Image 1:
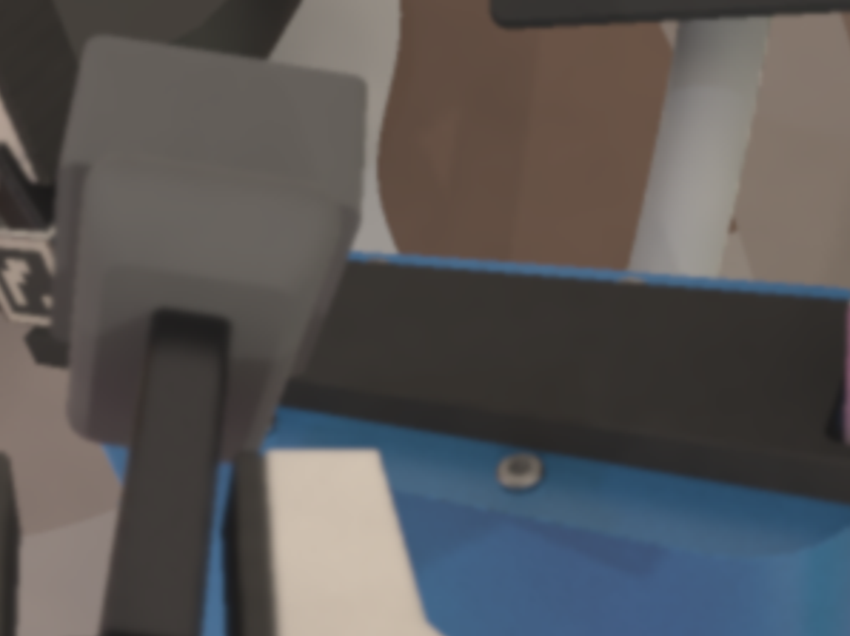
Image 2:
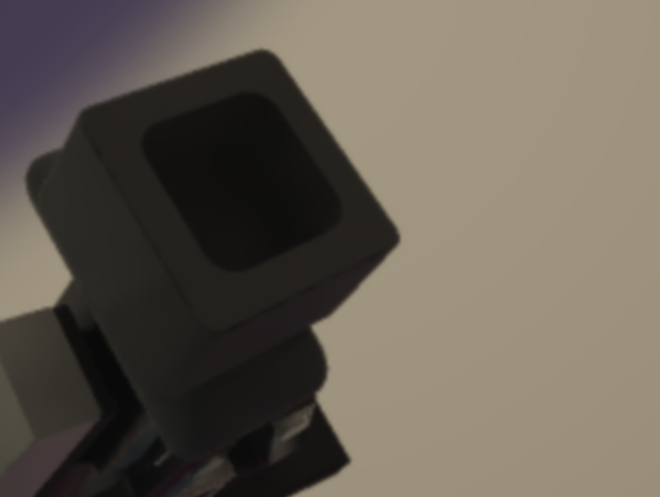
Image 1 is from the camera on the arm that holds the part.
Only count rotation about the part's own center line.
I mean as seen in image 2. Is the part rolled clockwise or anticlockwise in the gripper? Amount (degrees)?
anticlockwise, 4 deg
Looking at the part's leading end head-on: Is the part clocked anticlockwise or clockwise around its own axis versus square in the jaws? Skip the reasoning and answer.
anticlockwise
